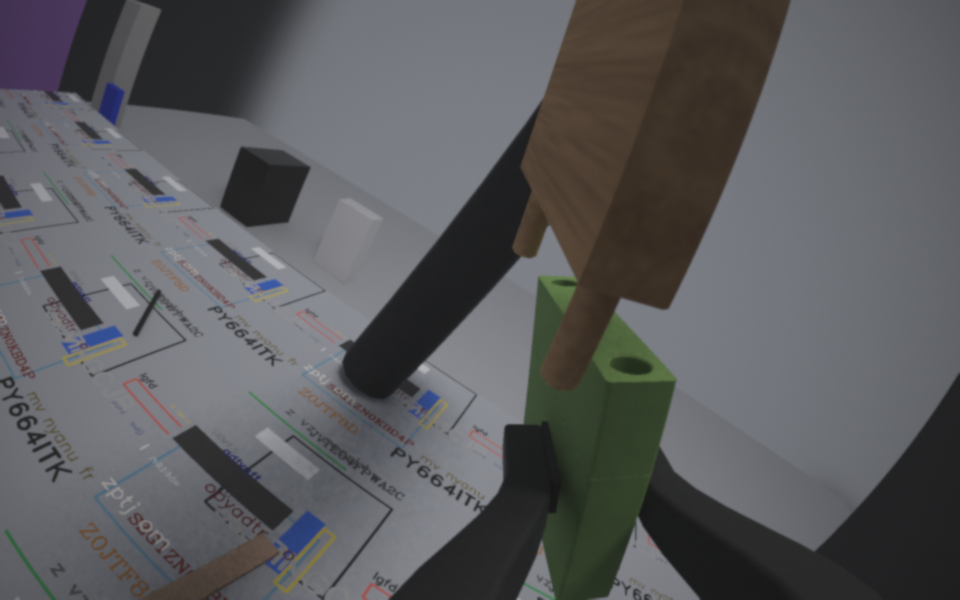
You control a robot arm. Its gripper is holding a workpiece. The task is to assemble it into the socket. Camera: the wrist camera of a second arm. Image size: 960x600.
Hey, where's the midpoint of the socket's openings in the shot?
[590, 314]
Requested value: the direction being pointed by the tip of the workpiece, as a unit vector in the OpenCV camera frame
[-0.29, 0.85, 0.44]
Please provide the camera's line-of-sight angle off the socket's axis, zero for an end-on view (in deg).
71 degrees
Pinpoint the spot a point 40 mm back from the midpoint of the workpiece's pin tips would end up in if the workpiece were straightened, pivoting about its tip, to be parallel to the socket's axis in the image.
[554, 47]
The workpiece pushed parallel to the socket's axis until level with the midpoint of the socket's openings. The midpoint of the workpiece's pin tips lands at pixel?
[534, 325]
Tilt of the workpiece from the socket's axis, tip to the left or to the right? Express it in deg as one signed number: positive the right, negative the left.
-15
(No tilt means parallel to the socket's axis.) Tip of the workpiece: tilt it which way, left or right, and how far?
15° to the right
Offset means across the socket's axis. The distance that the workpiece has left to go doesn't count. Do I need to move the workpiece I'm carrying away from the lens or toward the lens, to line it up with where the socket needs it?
I need to move it away from the lens.
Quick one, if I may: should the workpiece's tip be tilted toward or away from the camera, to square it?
Toward
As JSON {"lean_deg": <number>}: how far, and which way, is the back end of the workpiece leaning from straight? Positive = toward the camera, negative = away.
{"lean_deg": 6}
